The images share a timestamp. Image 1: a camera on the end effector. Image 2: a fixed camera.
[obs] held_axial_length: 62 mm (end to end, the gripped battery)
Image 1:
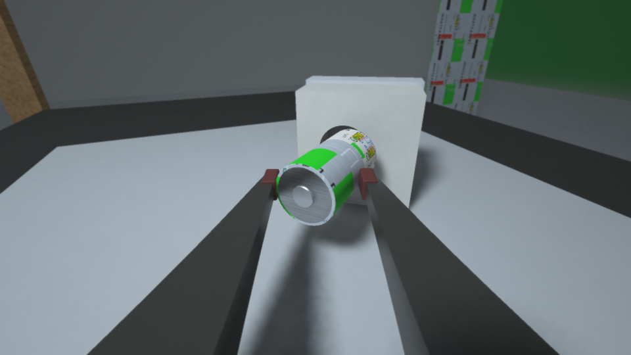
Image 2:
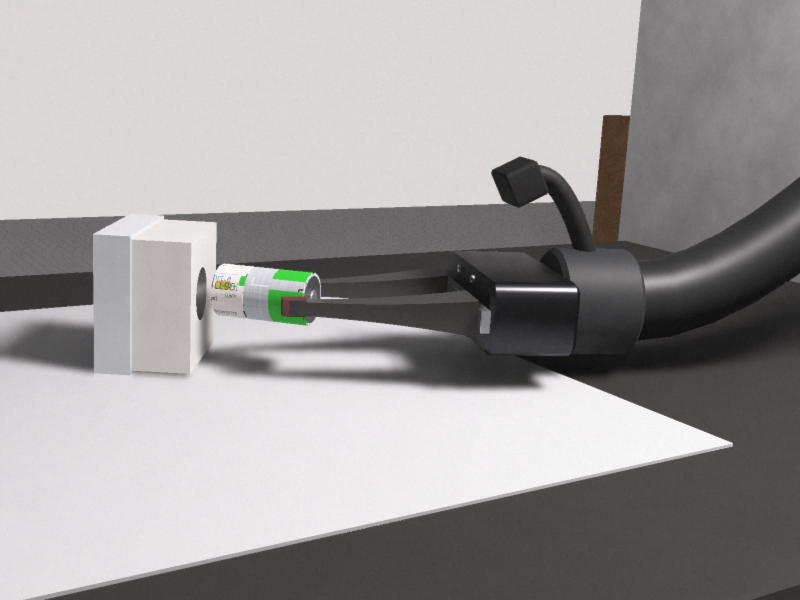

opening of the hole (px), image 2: [201, 293]
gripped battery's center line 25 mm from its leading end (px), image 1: [335, 168]
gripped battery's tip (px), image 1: [351, 154]
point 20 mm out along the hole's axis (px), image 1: [338, 160]
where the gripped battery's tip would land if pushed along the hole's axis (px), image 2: [203, 288]
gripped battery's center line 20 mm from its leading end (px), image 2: [251, 292]
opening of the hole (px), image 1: [343, 149]
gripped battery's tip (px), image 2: [221, 289]

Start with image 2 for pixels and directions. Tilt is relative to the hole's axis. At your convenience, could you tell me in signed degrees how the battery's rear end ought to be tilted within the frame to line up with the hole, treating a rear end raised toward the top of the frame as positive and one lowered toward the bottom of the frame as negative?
+3°

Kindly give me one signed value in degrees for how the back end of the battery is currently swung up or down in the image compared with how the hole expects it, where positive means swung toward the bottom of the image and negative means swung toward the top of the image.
+3°

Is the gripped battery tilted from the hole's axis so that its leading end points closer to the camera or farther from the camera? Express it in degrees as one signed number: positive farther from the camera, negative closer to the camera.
15

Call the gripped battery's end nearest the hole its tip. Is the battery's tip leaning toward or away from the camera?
It's leaning away from the camera.
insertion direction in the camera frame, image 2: [-1.00, -0.05, 0.01]
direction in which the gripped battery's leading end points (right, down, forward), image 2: [-0.96, -0.10, 0.27]
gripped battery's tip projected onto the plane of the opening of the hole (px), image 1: [353, 147]
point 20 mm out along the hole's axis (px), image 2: [233, 295]
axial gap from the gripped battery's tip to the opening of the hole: 11.6 mm

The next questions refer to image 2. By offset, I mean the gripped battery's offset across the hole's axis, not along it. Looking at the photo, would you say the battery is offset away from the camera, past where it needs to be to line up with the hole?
Yes
